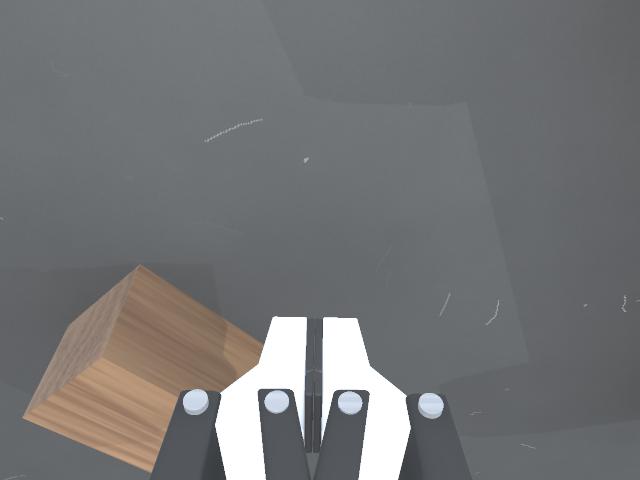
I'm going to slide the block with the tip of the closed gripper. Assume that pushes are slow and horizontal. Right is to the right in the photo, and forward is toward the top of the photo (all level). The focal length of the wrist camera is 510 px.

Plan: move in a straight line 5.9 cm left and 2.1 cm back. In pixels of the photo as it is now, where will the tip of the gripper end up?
(92, 399)

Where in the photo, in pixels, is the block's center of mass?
(160, 380)

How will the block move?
It slides, and turns counterclockwise by about 40° (seen from above).
